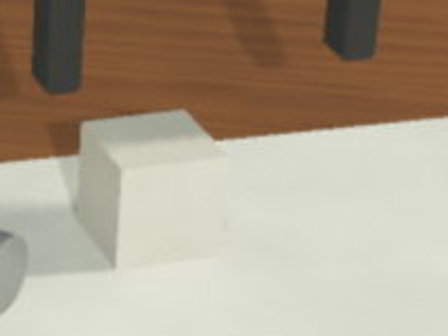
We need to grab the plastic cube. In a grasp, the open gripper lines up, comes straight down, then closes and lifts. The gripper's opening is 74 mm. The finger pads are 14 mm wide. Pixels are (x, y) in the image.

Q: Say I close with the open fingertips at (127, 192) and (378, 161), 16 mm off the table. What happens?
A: A finger hits the plastic cube on the way in.
